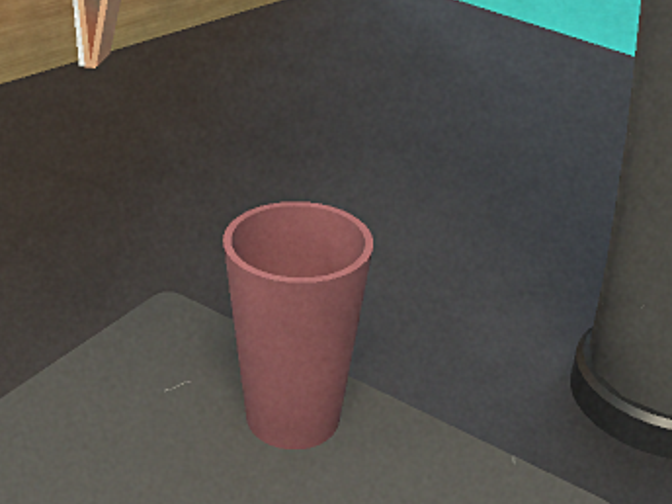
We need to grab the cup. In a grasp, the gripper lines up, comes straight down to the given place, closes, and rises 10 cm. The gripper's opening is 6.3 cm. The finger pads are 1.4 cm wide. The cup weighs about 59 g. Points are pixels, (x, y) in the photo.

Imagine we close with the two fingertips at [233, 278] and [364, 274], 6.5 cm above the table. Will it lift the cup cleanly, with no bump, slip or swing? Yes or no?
No
